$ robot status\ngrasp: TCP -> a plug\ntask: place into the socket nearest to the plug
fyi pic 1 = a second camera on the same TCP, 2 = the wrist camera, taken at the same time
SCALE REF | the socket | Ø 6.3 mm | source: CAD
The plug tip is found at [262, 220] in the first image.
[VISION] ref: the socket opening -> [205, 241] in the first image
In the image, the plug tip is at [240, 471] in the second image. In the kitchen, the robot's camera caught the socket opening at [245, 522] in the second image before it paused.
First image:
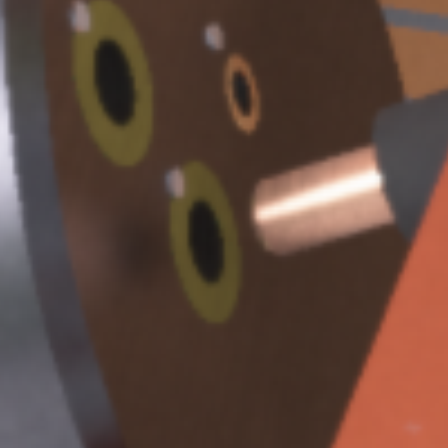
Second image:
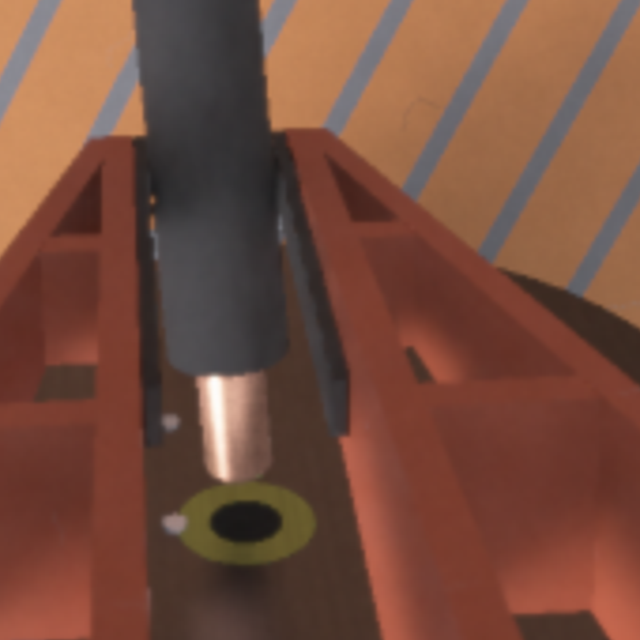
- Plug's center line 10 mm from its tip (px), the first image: [389, 181]
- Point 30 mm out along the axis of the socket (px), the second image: [238, 188]
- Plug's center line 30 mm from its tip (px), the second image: [207, 128]
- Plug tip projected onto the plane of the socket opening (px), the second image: [241, 519]
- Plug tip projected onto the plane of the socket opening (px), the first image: [204, 234]
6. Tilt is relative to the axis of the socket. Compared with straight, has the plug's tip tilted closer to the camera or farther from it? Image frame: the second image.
Closer to the camera.
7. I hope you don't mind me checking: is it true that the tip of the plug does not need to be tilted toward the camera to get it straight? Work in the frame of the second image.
Yes
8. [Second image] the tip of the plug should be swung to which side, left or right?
left
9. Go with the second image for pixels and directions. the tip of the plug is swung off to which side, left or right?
right
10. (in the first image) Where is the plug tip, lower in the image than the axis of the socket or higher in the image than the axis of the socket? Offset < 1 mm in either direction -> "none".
none
